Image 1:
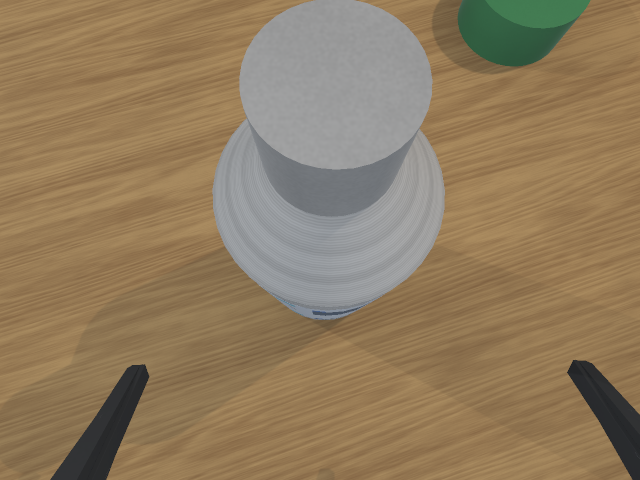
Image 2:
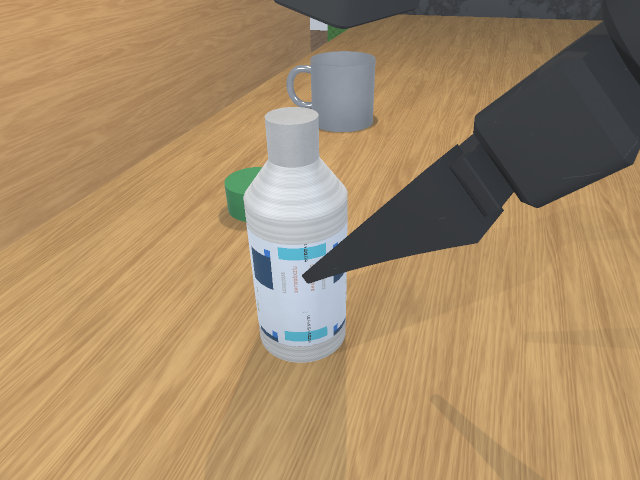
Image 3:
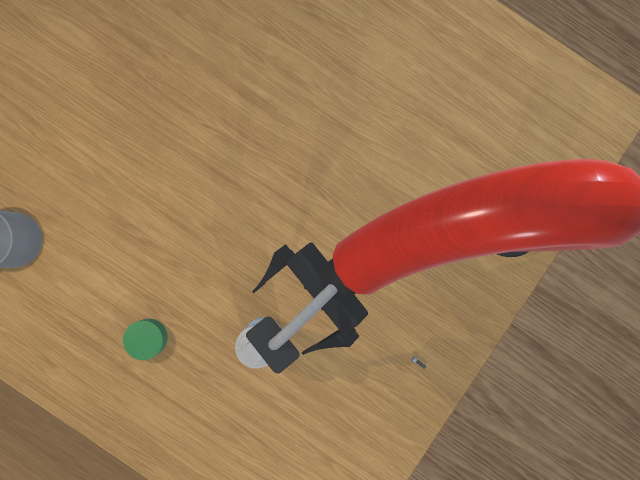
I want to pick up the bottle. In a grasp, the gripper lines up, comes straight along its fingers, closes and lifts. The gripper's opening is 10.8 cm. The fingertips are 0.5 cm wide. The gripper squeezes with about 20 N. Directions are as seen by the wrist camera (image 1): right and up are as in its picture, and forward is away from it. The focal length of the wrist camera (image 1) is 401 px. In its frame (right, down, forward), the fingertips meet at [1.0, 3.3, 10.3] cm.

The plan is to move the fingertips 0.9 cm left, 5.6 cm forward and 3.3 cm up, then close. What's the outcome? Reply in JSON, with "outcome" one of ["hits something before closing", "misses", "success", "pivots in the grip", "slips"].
{"outcome": "success"}

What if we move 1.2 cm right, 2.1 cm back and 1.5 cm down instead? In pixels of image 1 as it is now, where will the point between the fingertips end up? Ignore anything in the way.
[428, 477]

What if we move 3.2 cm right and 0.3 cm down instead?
[484, 379]

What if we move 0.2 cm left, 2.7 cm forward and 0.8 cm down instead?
[344, 366]

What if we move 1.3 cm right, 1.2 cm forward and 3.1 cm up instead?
[398, 246]
